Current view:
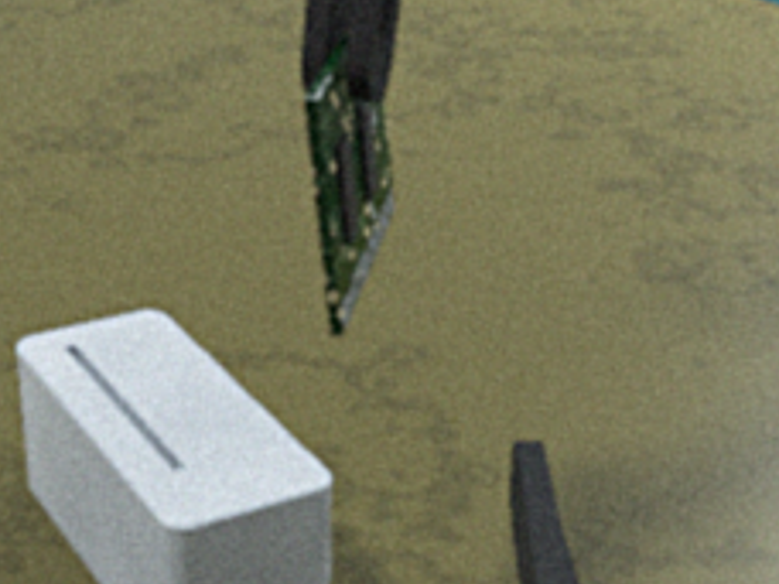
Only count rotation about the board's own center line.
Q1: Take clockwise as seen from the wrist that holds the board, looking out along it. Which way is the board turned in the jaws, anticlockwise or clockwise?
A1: anticlockwise
